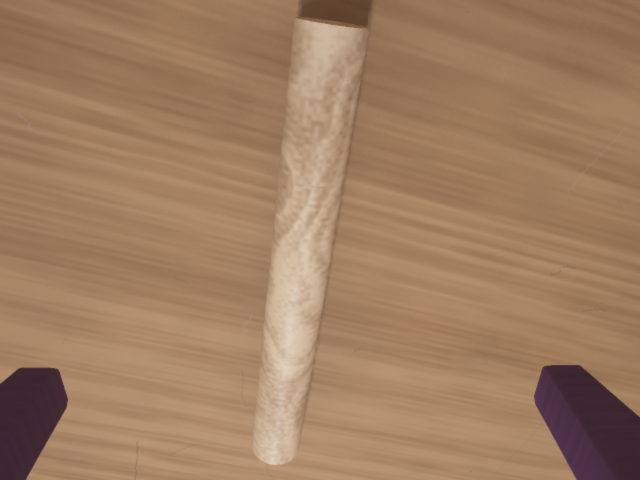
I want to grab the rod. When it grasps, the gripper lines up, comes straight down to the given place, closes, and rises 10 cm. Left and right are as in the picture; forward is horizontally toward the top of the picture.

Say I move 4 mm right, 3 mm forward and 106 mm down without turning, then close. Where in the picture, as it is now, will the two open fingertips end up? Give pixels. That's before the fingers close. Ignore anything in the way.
(193, 178) and (432, 180)

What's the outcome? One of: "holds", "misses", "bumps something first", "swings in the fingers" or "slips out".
holds
